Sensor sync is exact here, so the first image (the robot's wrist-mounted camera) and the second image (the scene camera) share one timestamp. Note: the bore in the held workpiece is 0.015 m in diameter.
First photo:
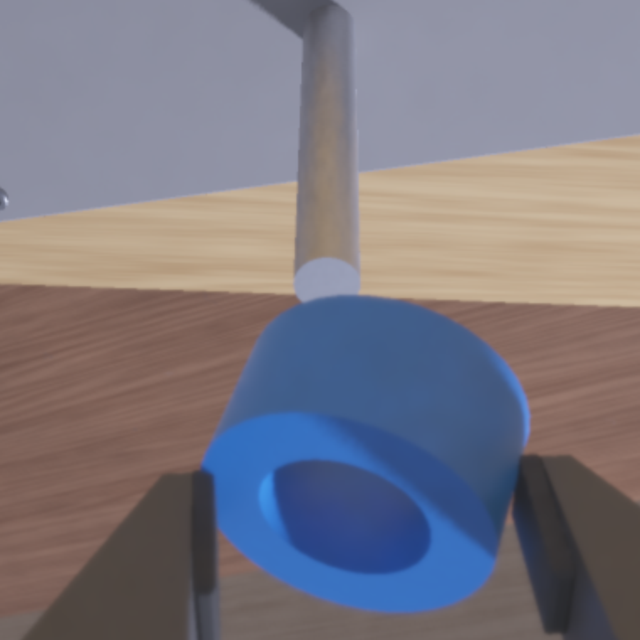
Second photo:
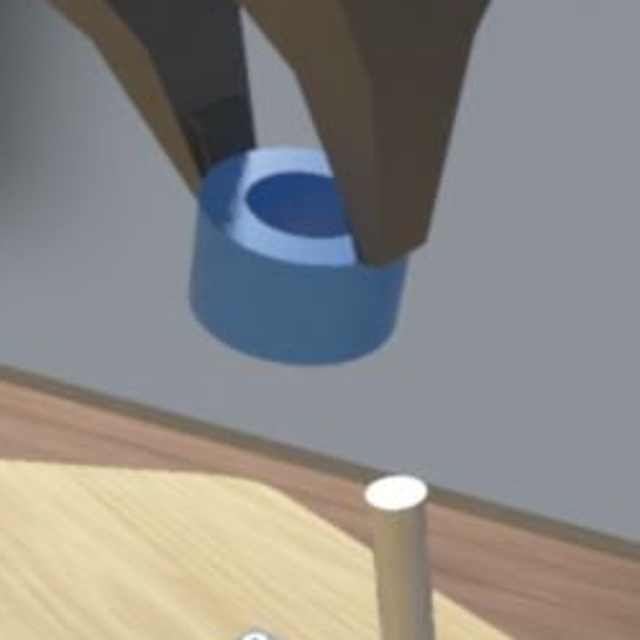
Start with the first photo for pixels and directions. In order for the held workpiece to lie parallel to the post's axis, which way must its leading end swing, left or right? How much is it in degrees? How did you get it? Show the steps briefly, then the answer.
Leading end at [386, 398]
10 mm back along its center line: [357, 480]
If it were straight, that would be at [389, 478]
The difference has a component of 32.2 px left
At about 11.71 px/mm, that's 32.2 / 11.71 = 2.7 mm
Its tail end leans asin(2.7 / 10) = 16° that way, so its leading end points right
Answer: 16° left

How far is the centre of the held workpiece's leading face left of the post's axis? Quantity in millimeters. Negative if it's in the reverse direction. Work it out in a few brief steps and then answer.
Leading end at [386, 398], post at [326, 284]
Gap along the axis ≈ 28.2 mm
Pushed straight on, it lands at [379, 216]
Its miss has a component of 53.2 px right
Scale that way ≈ 9.22 px/mm
Offset = 53.2 / 9.22 = 5.8 mm
Answer: -5.8

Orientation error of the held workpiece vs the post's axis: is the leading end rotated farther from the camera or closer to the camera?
closer

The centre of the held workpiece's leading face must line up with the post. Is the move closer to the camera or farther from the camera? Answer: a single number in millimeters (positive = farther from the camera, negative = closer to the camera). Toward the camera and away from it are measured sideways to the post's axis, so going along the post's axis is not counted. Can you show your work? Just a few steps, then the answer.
The first photo: leading end at [386, 398], post at [326, 284]
The second photo: leading end at [292, 305], post at [396, 492]
Let g be the gap along the axis, d the offset away from the first photo's camera, and s the offset to the right in the first photo
s ≈ 5.8 mm
In the first photo it looks 10.3 mm out along the axis: 0.62 g + 0.78 d - 0.02 s = 10.3
In the second photo it looks -10.7 mm across the axis (right is positive): 0.78 d - 0.63 s = -10.7
Solving: g = 28.2 mm, d = -9.0 mm
Answer: 9.0
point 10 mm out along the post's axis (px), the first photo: [326, 343]
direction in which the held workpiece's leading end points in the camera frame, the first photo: [0.34, -0.70, 0.63]
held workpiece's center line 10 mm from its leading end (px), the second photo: [303, 235]
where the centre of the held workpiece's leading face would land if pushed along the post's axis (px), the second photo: [314, 504]

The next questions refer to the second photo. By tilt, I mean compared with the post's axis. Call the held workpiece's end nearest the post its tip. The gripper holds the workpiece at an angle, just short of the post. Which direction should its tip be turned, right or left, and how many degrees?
Right, 13 degrees

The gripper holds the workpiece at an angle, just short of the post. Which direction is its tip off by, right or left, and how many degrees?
Left, 13 degrees

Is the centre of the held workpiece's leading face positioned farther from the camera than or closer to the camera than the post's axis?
closer
